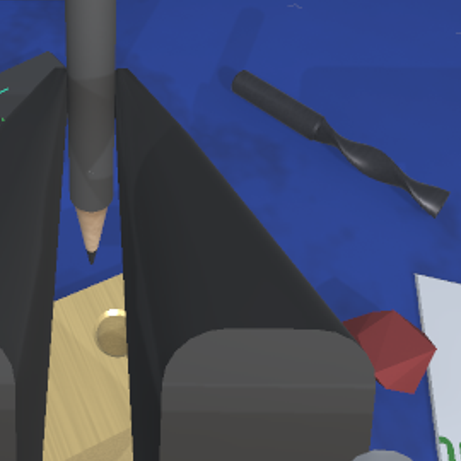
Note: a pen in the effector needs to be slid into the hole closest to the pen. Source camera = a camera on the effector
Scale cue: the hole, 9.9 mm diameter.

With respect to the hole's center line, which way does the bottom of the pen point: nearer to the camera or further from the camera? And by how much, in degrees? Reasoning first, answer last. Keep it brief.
If it were straight, the pen would be seen about 33° from end-on
It's seen about 38° from end-on
Its rear end leans 38 - 33 = 5° further from the camera, so its bottom points nearer to the camera
Answer: Nearer, 5°

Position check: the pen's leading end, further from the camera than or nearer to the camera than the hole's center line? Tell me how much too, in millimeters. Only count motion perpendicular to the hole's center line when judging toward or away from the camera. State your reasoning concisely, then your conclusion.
Bottom at (91, 262), hole at (117, 332)
Gap along the axis ≈ 19.7 mm
Pushed straight in, it lands at (91, 309)
Its miss has a component of 21.8 px further from the camera
Scale that way ≈ 3.98 px/mm
Offset = 21.8 / 3.98 = 5.5 mm
Answer: Further, 5.5 mm
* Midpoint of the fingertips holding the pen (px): (91, 88)
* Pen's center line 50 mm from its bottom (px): (90, 93)
